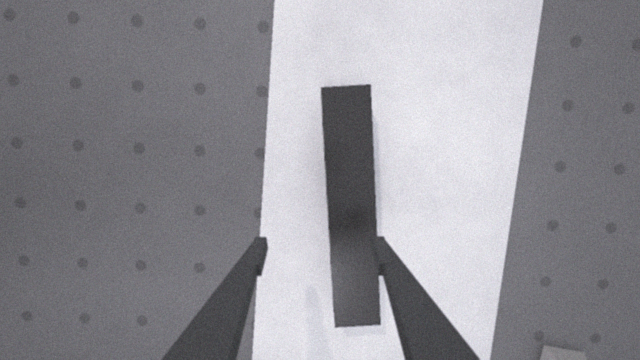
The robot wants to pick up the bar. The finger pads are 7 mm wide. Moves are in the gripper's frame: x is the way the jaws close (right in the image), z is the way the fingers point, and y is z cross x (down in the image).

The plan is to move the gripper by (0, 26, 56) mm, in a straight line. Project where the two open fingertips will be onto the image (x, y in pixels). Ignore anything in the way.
(283, 217) and (355, 216)

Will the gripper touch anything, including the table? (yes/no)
yes
